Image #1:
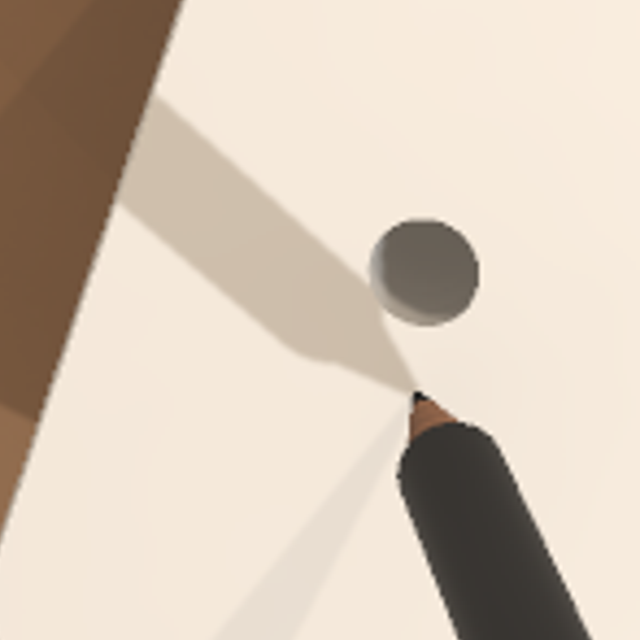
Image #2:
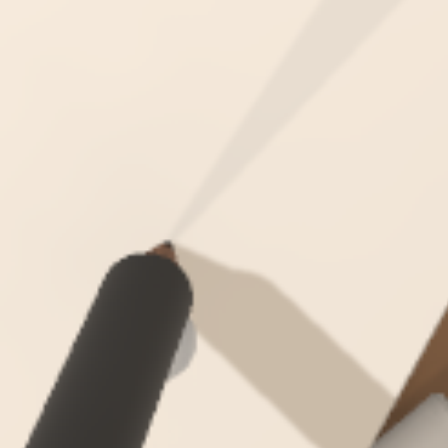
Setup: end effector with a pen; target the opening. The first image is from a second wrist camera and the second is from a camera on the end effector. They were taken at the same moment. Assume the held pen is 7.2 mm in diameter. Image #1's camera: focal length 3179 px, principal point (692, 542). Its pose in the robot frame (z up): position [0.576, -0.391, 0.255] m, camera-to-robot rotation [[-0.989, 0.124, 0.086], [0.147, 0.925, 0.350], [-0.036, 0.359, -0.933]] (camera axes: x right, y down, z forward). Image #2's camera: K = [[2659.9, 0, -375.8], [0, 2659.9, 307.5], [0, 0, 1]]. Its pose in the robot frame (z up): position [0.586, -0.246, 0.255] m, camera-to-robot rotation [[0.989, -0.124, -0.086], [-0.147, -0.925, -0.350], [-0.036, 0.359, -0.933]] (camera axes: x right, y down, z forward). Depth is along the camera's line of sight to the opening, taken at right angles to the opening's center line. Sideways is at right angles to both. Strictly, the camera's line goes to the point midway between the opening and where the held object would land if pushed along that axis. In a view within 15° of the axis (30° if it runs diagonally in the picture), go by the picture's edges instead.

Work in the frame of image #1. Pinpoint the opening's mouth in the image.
(424, 273)
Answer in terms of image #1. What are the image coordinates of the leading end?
(417, 395)
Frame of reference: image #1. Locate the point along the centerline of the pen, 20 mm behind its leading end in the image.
(465, 505)
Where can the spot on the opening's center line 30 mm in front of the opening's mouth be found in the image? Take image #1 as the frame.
(366, 412)
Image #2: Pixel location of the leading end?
(167, 245)
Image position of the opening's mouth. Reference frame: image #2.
(151, 342)
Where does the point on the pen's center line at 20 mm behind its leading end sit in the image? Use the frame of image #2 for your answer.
(137, 318)
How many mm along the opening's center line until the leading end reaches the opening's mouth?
0.2 mm
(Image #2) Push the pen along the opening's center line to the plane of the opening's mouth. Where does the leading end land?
(167, 244)
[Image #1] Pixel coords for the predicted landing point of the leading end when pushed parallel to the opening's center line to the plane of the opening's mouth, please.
(418, 394)
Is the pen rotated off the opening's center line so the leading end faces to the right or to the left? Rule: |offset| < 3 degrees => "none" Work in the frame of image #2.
right
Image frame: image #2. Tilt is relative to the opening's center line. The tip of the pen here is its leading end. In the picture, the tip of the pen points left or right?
right
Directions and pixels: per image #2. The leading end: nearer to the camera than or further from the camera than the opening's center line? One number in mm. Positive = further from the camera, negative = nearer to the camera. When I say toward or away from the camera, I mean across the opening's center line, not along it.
-7.7
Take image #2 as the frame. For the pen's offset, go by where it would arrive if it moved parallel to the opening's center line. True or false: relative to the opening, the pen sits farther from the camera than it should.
False
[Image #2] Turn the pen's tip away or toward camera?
toward
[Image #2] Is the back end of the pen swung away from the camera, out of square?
No
